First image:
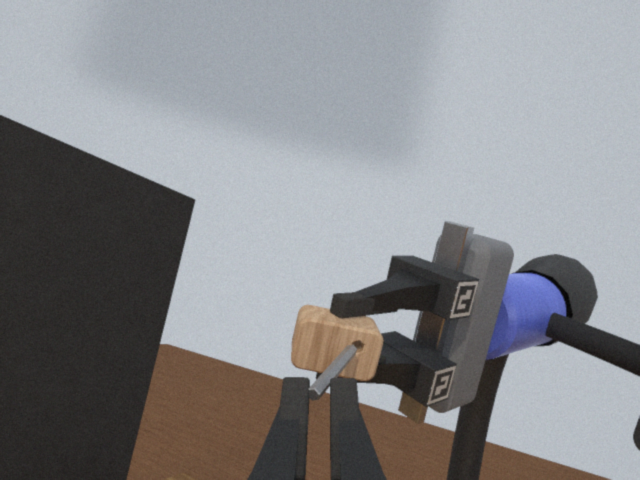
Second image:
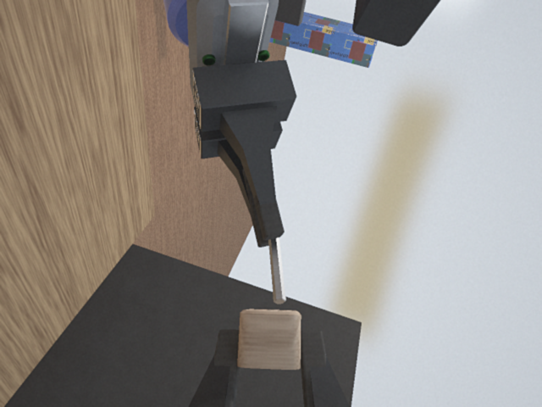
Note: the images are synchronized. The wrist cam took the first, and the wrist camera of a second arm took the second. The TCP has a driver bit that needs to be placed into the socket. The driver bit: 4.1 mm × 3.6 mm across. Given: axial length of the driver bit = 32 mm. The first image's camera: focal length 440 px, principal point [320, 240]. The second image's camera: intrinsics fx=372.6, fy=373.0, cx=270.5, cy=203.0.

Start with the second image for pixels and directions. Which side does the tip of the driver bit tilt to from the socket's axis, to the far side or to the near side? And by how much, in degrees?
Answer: Near side, 25°

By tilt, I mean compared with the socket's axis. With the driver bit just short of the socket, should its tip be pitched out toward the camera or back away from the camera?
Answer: Back away from the camera

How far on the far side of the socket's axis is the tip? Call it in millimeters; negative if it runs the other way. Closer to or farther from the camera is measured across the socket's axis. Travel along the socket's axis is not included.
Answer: 2.5

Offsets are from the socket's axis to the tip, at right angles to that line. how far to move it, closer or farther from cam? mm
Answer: closer, 2.5 mm
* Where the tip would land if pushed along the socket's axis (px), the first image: [350, 346]
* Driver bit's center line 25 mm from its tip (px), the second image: [273, 239]

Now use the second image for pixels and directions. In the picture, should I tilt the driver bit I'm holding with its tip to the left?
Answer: Yes

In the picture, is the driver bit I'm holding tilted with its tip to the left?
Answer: No
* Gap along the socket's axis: 2.8 mm
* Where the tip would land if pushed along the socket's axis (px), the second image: [279, 310]

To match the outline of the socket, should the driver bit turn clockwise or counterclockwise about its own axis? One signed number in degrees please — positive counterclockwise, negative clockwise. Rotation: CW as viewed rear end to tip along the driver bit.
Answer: 1
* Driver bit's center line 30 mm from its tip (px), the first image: [315, 391]
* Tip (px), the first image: [351, 349]
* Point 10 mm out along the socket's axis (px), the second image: [280, 279]
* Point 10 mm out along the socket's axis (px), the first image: [361, 359]
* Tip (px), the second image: [279, 301]
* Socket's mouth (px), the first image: [357, 347]
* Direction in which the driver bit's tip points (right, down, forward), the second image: [0.08, 0.76, -0.65]
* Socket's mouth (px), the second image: [279, 310]

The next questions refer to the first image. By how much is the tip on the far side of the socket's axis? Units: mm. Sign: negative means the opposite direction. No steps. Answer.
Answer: -1.1

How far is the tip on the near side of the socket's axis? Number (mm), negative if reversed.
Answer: 1.1
